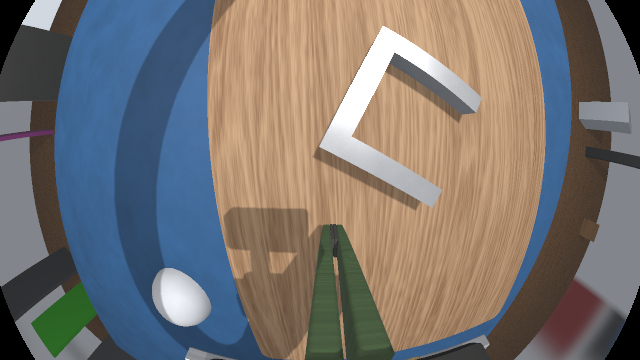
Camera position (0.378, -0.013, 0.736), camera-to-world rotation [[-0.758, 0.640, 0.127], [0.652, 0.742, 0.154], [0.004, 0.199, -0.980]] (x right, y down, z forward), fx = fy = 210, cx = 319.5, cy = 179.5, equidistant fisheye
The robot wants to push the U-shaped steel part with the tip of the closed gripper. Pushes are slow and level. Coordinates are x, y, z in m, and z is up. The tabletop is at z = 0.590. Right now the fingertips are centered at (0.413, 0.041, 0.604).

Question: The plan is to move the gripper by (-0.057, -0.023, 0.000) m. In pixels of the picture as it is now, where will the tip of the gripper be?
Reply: (376, 153)

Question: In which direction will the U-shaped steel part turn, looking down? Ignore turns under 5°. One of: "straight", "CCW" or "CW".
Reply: straight

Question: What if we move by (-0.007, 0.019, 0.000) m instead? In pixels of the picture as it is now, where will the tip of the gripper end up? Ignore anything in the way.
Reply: (356, 243)

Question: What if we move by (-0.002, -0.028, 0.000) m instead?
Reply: (307, 201)
